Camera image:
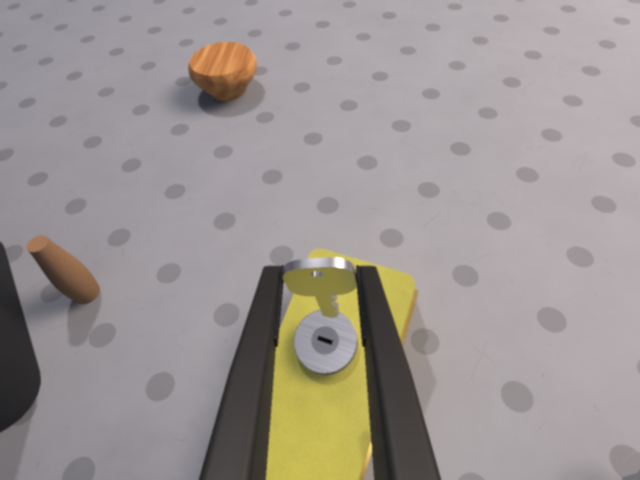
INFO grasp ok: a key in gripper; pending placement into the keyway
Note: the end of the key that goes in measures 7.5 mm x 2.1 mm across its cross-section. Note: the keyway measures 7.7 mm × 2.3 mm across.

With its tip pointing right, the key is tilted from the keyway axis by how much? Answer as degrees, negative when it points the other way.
0

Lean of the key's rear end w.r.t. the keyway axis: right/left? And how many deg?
0°

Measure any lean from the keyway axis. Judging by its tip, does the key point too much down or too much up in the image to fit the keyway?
down

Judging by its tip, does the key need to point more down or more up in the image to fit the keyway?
up

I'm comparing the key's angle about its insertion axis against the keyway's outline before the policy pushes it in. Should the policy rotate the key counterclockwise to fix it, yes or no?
No.

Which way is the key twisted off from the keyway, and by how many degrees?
Counterclockwise, 21°

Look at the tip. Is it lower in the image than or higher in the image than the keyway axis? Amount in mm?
higher, 2.7 mm

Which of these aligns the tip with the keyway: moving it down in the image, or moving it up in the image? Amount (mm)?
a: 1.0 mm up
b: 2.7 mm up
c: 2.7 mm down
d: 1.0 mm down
c

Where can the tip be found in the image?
(333, 315)

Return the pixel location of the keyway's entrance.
(325, 340)

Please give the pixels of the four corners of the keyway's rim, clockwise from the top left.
(318, 335), (333, 340), (331, 345), (316, 339)

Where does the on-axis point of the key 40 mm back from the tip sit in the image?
(318, 273)

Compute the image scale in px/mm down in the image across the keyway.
2.1

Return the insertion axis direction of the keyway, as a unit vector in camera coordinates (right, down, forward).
[0.15, 0.39, 0.91]

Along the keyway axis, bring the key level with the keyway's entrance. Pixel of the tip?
(342, 334)

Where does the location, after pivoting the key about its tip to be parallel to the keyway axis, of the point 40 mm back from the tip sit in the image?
(318, 285)
